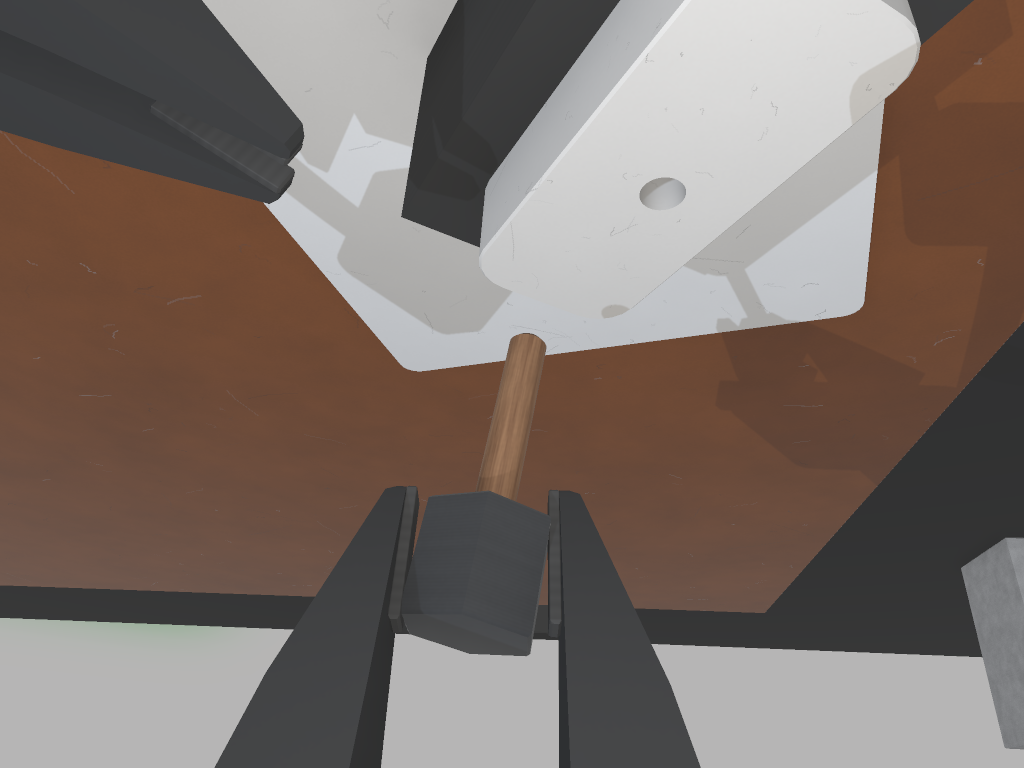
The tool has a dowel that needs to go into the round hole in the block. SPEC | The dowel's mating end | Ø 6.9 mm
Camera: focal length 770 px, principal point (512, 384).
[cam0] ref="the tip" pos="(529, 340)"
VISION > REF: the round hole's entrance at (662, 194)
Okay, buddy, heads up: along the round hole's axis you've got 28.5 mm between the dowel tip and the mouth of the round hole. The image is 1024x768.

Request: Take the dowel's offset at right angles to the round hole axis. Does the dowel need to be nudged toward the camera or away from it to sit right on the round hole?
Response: Toward it
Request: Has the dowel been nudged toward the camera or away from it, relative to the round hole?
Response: Away from it
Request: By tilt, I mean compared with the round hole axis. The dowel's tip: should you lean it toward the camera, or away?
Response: toward
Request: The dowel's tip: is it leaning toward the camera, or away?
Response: away
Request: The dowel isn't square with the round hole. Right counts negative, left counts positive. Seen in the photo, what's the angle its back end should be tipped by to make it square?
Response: -7°
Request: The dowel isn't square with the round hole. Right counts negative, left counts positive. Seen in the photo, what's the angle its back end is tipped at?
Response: 7°
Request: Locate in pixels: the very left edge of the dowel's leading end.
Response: (516, 339)
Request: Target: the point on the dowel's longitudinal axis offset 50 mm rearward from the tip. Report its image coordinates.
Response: (472, 603)
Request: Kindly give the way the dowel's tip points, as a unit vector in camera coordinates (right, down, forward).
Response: [0.18, -0.82, 0.54]
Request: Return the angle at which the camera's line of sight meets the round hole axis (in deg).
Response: 46°
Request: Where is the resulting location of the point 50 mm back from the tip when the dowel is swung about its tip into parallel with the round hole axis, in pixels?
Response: (515, 613)
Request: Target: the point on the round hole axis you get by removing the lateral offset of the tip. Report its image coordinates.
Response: (670, 315)
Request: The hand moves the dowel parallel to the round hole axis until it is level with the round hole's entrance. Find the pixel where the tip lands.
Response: (534, 224)
